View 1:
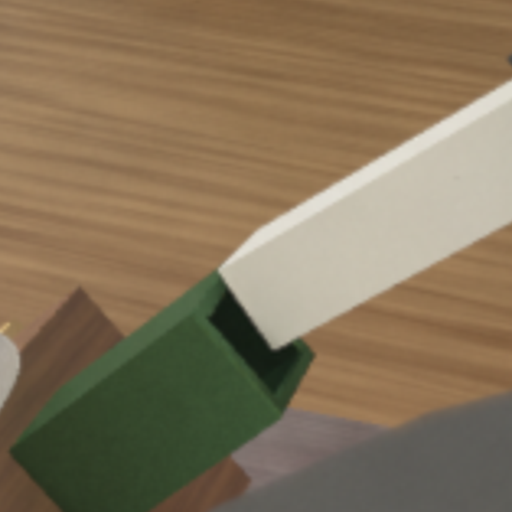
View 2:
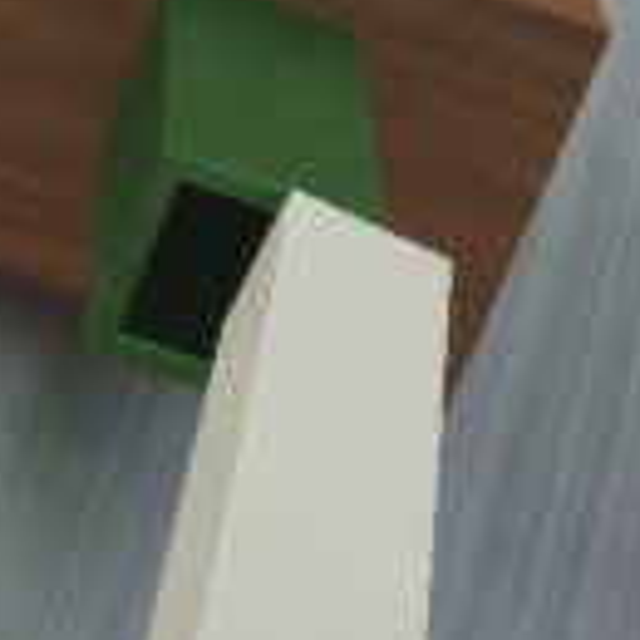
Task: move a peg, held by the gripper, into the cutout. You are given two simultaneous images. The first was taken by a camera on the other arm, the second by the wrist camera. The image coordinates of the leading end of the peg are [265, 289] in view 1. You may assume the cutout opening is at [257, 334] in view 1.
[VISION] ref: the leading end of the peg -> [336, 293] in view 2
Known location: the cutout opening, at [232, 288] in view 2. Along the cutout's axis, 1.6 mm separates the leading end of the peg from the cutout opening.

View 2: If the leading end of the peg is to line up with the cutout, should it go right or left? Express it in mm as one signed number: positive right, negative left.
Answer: -8
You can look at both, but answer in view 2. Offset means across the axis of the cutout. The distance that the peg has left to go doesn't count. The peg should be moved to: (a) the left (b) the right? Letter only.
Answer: a
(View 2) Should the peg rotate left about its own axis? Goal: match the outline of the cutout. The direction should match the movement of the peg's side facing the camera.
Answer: yes
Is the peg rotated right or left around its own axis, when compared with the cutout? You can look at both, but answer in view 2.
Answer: right
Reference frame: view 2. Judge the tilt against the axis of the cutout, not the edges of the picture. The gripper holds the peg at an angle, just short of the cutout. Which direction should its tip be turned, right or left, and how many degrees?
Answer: Left, 8 degrees
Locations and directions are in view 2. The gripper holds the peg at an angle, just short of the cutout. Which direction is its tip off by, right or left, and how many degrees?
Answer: Right, 8 degrees
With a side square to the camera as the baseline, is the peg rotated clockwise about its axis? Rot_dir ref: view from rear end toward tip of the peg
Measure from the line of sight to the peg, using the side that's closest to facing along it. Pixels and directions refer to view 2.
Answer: yes
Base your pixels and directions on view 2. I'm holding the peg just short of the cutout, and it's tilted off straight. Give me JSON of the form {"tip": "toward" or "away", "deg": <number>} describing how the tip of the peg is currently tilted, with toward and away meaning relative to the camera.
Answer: {"tip": "toward", "deg": 2}
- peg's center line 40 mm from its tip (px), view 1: [481, 166]
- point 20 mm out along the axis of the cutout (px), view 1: [360, 258]
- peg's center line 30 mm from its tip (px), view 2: [297, 540]
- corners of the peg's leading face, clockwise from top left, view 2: [292, 188], [451, 260], [378, 396], [223, 325]
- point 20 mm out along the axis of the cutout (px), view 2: [235, 432]
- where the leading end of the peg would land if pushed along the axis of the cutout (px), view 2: [335, 283]
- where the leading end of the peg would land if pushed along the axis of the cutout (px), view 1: [257, 294]
